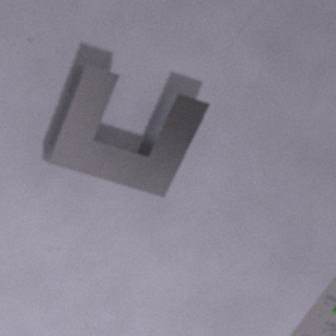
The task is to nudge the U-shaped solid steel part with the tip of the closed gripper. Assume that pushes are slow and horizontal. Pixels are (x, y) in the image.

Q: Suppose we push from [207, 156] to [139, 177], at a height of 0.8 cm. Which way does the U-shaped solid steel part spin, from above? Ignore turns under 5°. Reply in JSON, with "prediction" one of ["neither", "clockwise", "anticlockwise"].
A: {"prediction": "clockwise"}
